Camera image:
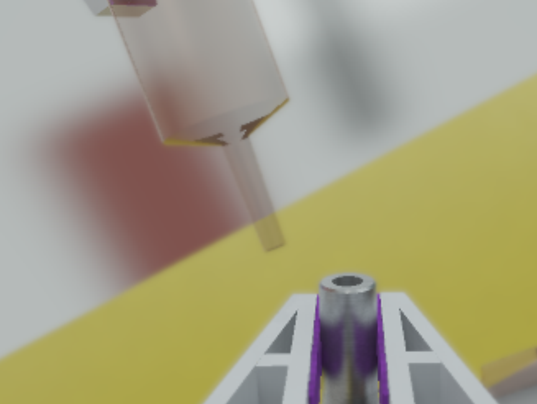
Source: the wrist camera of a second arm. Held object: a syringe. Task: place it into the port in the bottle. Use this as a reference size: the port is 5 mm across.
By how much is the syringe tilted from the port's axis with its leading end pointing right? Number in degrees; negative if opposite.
18

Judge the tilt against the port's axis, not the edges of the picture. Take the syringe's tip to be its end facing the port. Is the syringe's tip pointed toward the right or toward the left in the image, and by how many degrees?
Toward the right, 18°

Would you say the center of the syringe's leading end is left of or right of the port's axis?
left

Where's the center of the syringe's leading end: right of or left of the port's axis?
left

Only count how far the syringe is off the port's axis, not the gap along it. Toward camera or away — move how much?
1.9 mm away from the camera.

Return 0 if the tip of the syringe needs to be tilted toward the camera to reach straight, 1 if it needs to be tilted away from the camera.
1

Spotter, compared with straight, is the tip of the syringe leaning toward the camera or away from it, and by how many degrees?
Toward the camera, 11°

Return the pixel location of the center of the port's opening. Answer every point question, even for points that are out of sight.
(347, 281)

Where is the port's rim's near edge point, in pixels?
(348, 286)

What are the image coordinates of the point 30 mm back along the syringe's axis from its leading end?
(202, 56)

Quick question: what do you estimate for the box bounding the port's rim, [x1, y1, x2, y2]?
[331, 275, 363, 286]

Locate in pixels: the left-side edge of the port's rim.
(331, 281)

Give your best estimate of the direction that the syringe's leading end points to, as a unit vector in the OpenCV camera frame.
[0.34, 0.93, 0.09]

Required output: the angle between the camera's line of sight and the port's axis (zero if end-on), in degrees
71°

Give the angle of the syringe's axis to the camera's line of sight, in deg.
86°

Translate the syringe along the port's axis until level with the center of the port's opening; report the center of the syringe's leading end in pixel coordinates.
(277, 288)
